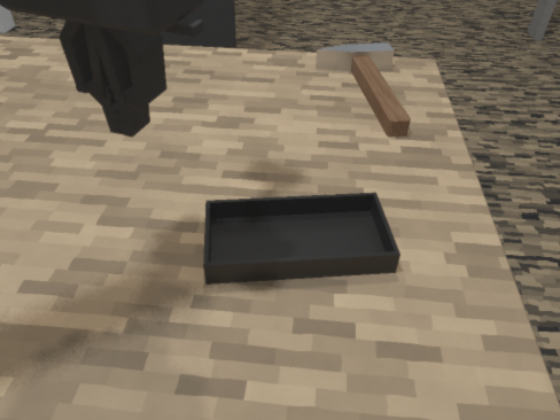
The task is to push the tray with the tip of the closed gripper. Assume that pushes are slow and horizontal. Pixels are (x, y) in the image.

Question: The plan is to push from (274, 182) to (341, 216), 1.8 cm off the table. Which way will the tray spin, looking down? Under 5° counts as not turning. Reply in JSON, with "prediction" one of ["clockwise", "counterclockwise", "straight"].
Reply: {"prediction": "clockwise"}

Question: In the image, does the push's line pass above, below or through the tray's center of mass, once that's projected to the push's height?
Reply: Above it

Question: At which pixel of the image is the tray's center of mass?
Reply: (296, 238)

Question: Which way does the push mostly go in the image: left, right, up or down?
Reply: right
